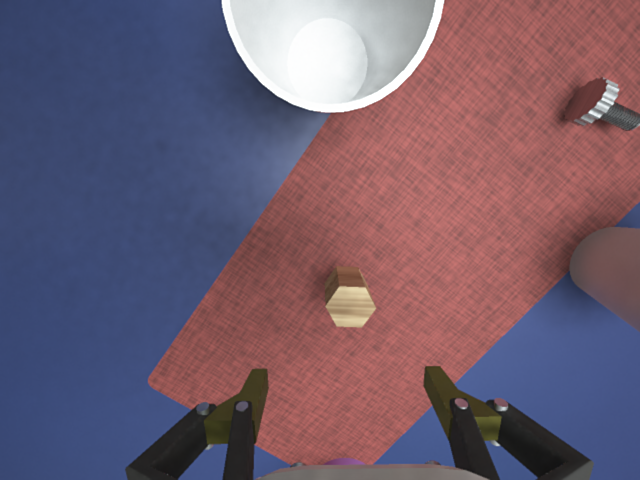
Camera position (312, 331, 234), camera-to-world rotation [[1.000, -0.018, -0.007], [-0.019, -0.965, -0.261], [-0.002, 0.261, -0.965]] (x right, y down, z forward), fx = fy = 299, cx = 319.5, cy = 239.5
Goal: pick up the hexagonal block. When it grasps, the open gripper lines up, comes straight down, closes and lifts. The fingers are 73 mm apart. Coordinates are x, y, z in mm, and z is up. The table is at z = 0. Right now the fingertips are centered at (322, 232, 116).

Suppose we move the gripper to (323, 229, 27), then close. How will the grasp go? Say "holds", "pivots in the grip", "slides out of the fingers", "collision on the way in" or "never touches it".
holds
